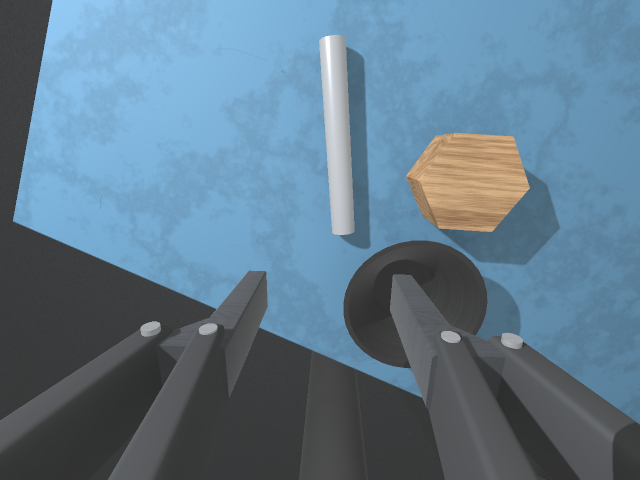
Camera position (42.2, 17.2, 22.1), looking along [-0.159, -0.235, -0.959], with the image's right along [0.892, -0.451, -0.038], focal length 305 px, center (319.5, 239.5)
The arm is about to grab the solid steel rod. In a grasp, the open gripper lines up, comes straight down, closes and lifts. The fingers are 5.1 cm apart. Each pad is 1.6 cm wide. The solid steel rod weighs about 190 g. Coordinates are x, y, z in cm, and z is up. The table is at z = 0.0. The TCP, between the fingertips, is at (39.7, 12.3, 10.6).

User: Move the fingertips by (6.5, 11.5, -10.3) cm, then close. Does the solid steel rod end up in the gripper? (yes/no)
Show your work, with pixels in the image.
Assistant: Open fingertips: (301, 19) and (384, 18)
Their height above the table: 0.4 cm
Way in: clear.
Between the pads: nothing. They close 0.4 cm to the side of it.
Answer: no

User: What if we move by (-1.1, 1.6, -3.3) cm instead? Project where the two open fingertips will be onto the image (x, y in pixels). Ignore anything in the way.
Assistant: (246, 244) and (346, 246)

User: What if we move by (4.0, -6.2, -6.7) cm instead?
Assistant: (388, 298) and (467, 300)

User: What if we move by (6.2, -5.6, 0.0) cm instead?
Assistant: (458, 339) and (582, 343)

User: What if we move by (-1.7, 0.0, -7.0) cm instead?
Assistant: (265, 252) and (345, 254)

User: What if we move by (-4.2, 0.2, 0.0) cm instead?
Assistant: (179, 323) and (297, 327)

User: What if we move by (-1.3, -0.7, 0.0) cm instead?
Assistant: (248, 316) and (368, 320)

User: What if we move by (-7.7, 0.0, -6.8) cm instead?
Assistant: (188, 290) and (264, 292)

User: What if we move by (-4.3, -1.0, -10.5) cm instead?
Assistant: (252, 263) and (318, 264)
